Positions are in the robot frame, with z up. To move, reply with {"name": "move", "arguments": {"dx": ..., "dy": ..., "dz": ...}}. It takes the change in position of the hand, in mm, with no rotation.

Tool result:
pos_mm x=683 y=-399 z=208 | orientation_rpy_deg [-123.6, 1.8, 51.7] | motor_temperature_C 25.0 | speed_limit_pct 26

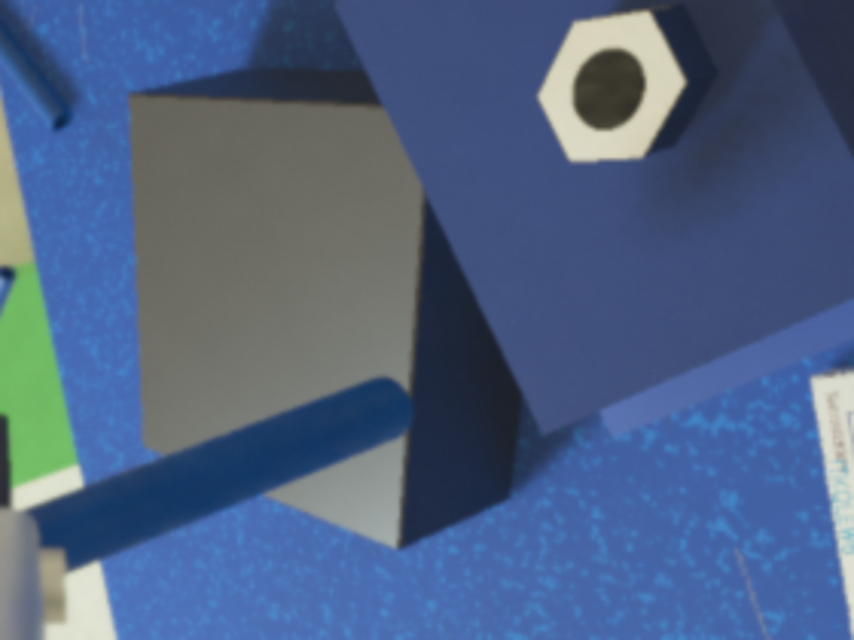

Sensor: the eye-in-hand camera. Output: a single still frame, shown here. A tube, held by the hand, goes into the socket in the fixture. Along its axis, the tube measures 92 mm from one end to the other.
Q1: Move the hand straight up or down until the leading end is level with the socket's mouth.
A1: {"name": "move", "arguments": {"dx": 0, "dy": 0, "dz": -19}}
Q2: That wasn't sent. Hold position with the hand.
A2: {"name": "move", "arguments": {"dx": 0, "dy": 0, "dz": 0}}
